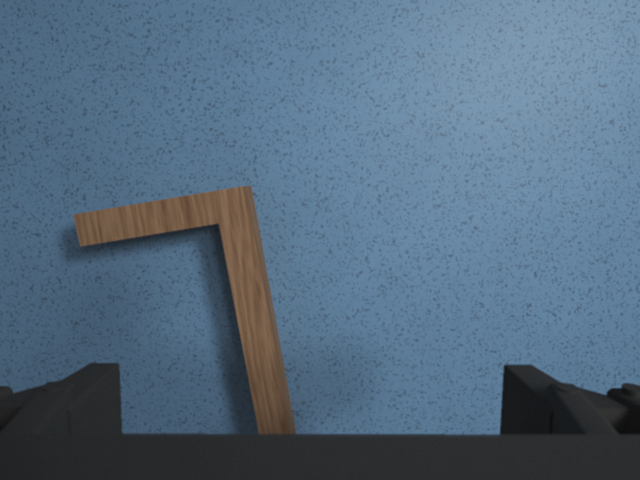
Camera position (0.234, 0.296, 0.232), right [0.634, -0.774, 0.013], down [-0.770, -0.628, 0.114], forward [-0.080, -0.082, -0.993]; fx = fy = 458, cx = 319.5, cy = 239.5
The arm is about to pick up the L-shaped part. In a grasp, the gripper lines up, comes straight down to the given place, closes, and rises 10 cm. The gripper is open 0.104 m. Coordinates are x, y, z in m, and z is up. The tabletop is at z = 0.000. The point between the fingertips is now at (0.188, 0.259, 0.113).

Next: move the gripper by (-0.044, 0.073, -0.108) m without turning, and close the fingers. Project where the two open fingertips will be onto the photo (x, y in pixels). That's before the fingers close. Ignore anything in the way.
(41, 280) and (249, 281)

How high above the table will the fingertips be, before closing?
0.004 m

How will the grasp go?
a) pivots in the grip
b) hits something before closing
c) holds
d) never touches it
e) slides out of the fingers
b

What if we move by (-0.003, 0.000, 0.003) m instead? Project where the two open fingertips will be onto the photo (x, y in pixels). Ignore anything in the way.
(108, 417) and (497, 418)

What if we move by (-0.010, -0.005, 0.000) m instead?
(114, 441) and (490, 441)
